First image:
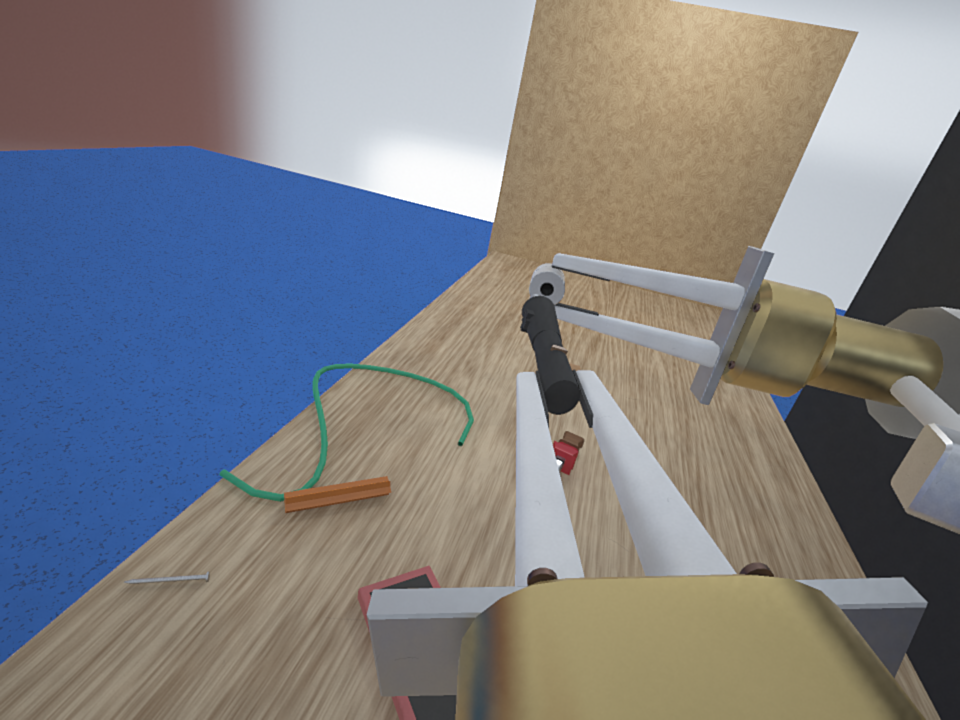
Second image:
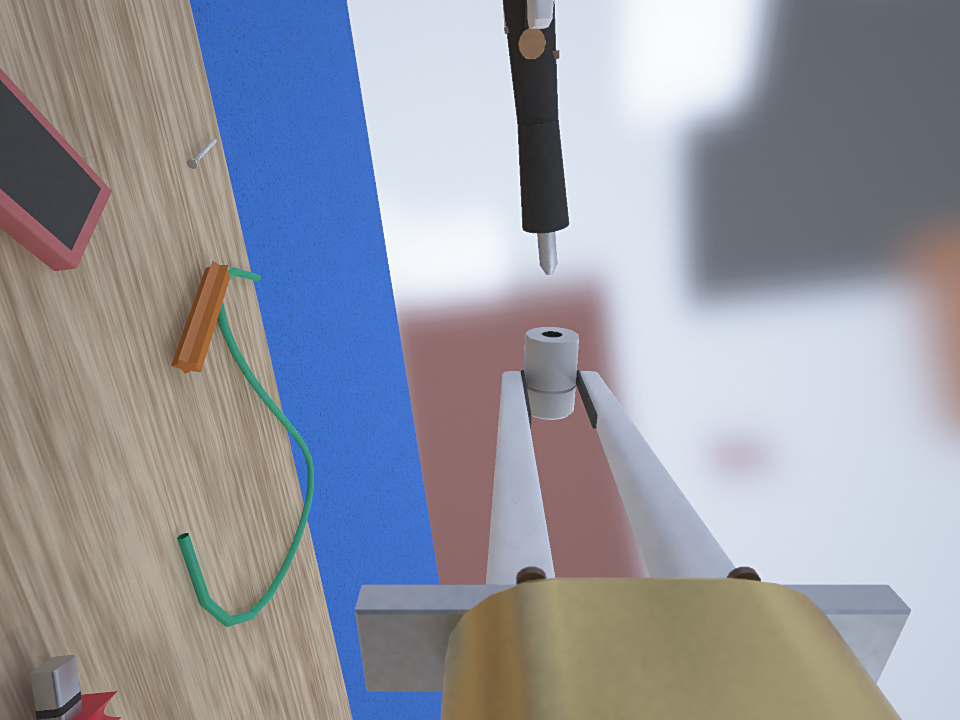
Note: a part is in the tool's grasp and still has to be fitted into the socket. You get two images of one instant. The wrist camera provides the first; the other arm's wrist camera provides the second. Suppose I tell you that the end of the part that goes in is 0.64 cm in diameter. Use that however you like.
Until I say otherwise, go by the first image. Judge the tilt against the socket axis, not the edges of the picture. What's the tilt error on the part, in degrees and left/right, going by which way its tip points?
9° left

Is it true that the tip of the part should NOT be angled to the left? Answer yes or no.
yes

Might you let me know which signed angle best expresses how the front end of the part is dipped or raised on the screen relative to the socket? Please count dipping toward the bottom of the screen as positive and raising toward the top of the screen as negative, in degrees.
-10°

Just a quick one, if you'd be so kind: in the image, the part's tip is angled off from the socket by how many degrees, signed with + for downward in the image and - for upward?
-10°

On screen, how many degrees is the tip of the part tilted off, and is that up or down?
10°, up

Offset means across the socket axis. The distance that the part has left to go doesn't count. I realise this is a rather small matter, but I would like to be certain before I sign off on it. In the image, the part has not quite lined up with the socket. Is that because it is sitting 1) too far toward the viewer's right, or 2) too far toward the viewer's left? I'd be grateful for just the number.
2

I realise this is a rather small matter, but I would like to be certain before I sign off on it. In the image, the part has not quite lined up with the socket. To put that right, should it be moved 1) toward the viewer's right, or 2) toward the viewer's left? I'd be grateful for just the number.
1
